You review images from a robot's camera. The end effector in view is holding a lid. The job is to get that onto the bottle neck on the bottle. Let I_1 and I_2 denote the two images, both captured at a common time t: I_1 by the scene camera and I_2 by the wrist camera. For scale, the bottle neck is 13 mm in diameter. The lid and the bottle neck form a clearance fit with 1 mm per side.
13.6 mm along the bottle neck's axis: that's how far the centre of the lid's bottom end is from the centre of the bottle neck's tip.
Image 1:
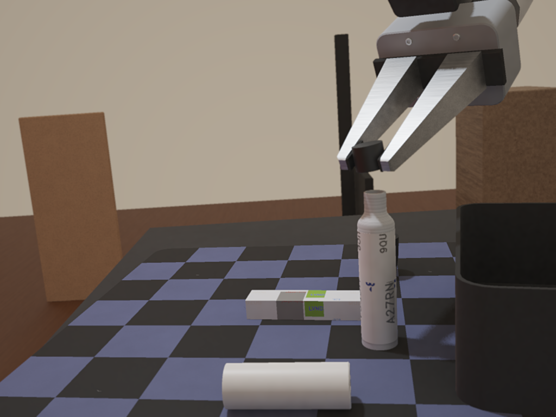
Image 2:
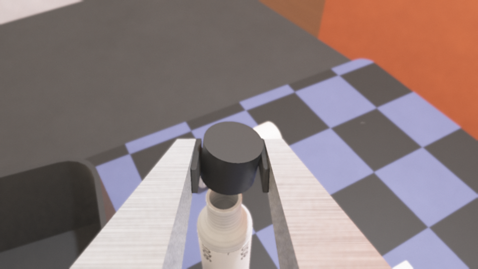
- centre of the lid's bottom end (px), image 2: (227, 173)
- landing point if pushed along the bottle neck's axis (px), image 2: (227, 196)
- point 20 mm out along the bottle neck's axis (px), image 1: (373, 158)
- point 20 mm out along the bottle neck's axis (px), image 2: (222, 162)
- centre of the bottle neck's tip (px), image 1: (374, 191)
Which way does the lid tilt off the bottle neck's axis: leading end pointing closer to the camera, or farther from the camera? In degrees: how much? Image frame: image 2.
closer, 5°
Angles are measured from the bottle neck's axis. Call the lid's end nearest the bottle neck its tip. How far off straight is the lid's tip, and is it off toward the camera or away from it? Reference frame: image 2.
5°, toward the camera
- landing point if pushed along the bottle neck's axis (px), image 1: (372, 191)
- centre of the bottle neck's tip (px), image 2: (223, 196)
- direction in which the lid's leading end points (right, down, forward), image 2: [-0.15, 0.74, 0.66]
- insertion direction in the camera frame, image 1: [0.07, 0.97, 0.21]
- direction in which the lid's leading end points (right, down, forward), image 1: [0.23, 0.95, 0.20]
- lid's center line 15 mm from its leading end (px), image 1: (366, 144)
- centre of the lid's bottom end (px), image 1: (371, 169)
